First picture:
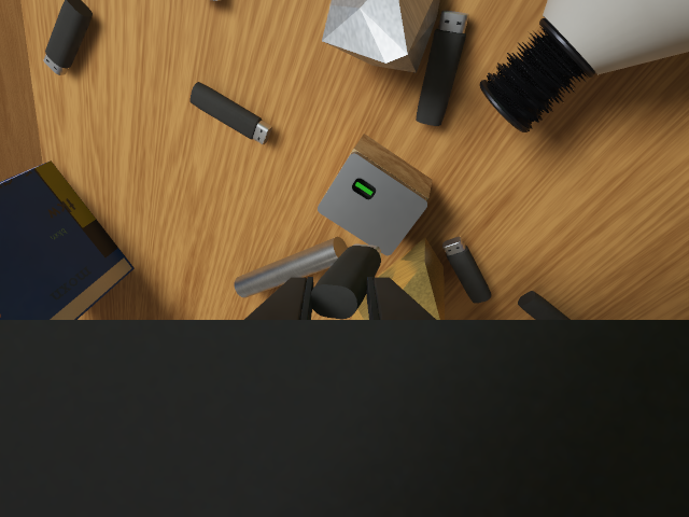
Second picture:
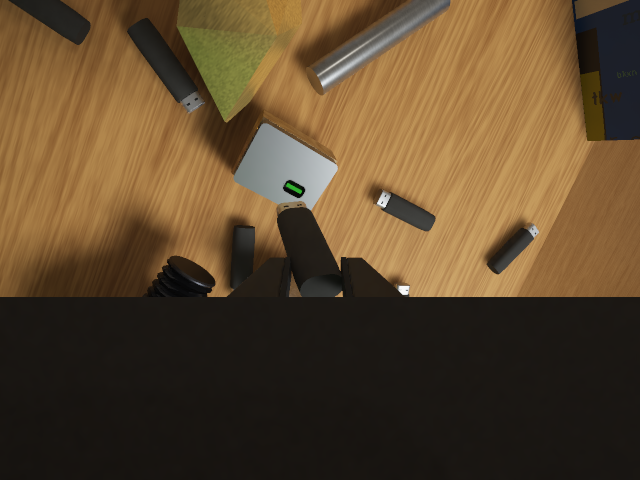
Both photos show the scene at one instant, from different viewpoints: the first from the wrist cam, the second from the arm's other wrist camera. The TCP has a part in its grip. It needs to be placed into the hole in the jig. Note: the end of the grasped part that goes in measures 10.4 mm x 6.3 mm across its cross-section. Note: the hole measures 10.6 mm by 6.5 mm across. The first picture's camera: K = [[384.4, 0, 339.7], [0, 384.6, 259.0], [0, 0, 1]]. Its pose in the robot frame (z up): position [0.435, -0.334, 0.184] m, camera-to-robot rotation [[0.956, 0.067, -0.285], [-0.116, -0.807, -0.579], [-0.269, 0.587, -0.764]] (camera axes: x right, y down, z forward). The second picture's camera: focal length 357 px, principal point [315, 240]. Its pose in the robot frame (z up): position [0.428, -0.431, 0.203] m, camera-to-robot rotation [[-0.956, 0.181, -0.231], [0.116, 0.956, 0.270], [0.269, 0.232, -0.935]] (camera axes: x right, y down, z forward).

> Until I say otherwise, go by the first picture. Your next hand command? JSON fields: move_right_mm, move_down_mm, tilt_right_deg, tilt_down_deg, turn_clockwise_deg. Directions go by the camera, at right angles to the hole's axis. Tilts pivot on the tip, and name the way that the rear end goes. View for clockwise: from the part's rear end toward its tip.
{"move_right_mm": -3.6, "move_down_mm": -11.7, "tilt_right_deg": 8, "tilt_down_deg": 5, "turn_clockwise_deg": 32}
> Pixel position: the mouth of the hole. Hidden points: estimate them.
[363, 188]
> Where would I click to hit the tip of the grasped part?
[365, 253]
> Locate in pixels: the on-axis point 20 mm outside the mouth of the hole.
[361, 199]
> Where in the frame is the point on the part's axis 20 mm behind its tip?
[353, 272]
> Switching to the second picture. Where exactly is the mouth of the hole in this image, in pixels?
[294, 189]
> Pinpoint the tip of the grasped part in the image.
[291, 209]
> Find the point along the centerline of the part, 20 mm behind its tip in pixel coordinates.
[303, 241]
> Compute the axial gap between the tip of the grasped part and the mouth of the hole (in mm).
49.5
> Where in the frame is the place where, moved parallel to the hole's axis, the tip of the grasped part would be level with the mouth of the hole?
[285, 165]
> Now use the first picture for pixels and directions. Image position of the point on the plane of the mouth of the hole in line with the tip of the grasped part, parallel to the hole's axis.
[371, 214]
